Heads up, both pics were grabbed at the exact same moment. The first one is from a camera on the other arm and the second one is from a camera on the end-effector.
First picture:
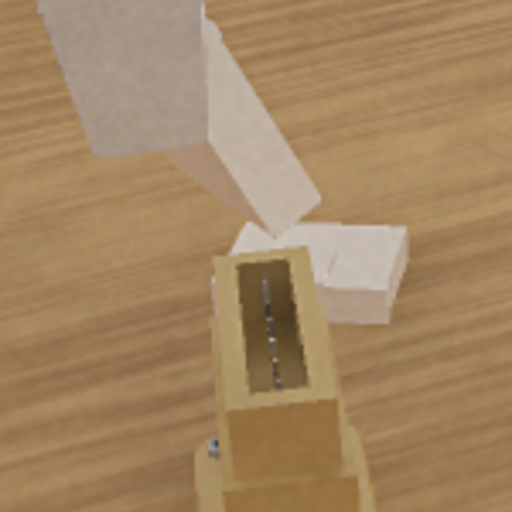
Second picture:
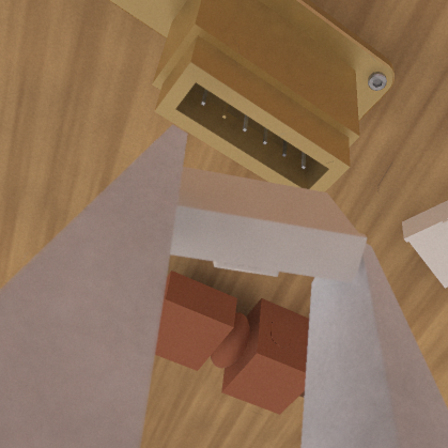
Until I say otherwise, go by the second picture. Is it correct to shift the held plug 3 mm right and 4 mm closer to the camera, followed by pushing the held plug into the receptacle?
No. That move goes the wrong way. Tilt the held plug's tail end 8° left and 23° farther from the camera, pivoting on its leading end. Roll it 22° clockwise, as seen from its tail end. Move the held plug 3 mm right and 4 mm farther from the camera. Then slide it straight in.

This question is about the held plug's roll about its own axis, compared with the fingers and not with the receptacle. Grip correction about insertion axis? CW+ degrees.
+22°

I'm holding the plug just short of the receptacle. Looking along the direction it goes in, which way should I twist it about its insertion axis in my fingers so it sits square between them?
Clockwise
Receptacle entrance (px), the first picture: (270, 321)
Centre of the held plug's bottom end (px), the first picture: (242, 181)
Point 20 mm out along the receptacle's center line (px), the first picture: (257, 208)
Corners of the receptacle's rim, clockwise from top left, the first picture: (235, 264), (288, 258), (310, 386), (249, 394)
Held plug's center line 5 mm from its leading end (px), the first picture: (225, 155)
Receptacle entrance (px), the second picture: (254, 139)
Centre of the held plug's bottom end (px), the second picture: (235, 195)
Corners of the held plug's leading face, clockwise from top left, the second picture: (147, 159), (326, 192), (317, 228), (140, 198)
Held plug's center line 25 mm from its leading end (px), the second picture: (249, 234)
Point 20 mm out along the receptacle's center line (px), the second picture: (248, 190)
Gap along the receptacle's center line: 27 mm
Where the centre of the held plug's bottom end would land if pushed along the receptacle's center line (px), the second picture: (244, 125)
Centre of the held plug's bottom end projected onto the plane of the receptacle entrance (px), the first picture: (260, 336)

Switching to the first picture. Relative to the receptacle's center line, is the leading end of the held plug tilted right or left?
Right
